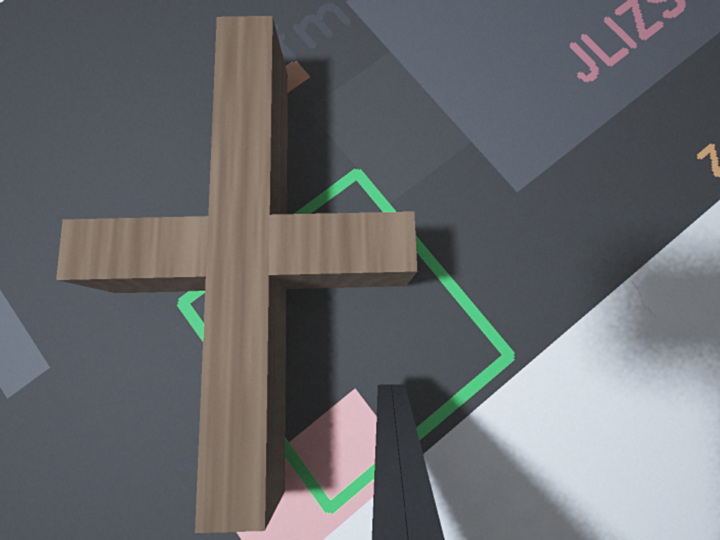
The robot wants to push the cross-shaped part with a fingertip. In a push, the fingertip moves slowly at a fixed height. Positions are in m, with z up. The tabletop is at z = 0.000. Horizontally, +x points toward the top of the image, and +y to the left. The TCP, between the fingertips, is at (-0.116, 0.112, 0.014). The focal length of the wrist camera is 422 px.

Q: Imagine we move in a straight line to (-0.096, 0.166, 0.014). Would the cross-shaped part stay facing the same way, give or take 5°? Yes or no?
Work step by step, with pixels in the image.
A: The push goes from (390, 392) to (225, 330).
In the image, it goes mostly left.
The center of mass is at (251, 256).
The push's line passes below the center of mass.
Pushing left, below the center of mass, turns it clockwise.
Answer: No
